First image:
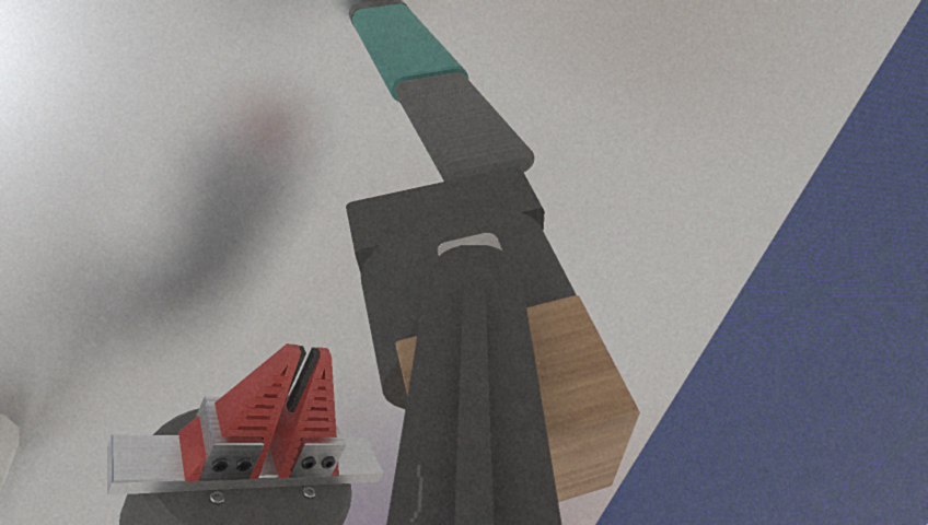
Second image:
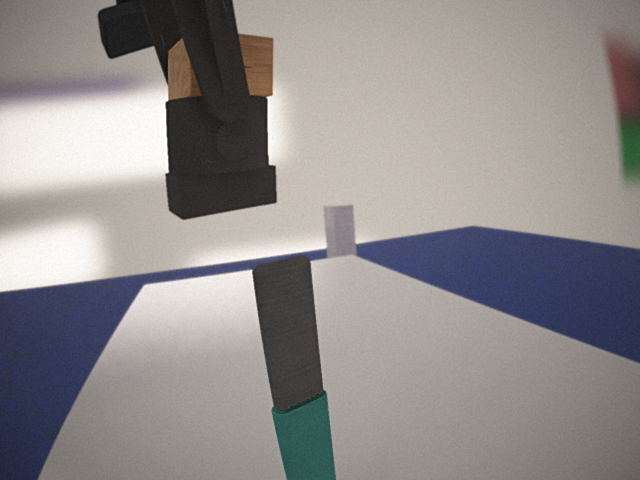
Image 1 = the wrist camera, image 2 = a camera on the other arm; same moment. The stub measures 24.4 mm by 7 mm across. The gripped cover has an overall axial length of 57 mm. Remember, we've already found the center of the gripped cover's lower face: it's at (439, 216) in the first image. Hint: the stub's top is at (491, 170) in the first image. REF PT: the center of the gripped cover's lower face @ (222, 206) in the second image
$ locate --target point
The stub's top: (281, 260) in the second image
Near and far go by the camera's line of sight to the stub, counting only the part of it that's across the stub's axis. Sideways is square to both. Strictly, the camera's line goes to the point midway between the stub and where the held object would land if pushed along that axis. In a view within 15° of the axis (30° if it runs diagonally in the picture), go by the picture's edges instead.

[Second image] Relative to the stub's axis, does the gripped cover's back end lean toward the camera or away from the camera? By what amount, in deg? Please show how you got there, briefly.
If it were straight, the gripped cover would be seen about 88° from end-on
It's seen about 78° from end-on
Its back end leans 88 - 78 = 10° toward the camera, so its leading end points away from the camera
=> Toward, 10°
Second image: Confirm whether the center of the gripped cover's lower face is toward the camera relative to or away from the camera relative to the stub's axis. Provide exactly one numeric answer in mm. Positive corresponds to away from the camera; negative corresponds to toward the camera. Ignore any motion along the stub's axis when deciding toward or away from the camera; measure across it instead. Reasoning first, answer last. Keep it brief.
The second image: leading end at (222, 206), stub at (281, 260)
The first image: leading end at (439, 216), stub at (491, 170)
Let g be the gap along the axis, d the offset away from the second image's camera, and s the offset to the right in the second image
s ≈ -19.1 mm
In the second image it looks 20.7 mm out along the axis: 0.98 g + 0.2 d + 0.02 s = 20.7
In the first image it looks -14.1 mm across the axis (right is positive): 0.81 d + 0.59 s = -14.1
Solving: g = 22.2 mm, d = -3.5 mm
=> -3.5
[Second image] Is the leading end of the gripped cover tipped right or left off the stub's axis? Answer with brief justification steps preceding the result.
Leading end at (222, 206)
20 mm back along its center line: (219, 149)
If it were straight, that would be at (217, 149)
The difference has a component of 2.4 px right
At about 2.87 px/mm, that's 2.4 / 2.87 = 0.8 mm
Its back end leans asin(0.8 / 20) = 2° that way, so its leading end points left
=> Left
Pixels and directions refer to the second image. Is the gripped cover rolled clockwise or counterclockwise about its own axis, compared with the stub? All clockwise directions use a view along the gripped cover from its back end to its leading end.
Counterclockwise
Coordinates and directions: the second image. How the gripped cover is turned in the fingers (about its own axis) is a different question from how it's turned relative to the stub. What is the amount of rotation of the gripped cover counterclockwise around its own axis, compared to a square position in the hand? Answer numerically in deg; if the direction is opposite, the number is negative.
3
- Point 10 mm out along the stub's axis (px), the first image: (505, 189)
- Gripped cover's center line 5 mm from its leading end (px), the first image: (445, 232)
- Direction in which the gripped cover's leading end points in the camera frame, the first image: [-0.27, -0.72, 0.64]
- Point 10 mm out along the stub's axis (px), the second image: (278, 234)
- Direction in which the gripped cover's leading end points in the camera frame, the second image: [0.00, 0.95, 0.30]
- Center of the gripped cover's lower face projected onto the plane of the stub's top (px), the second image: (230, 268)
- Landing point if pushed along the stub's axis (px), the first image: (415, 167)
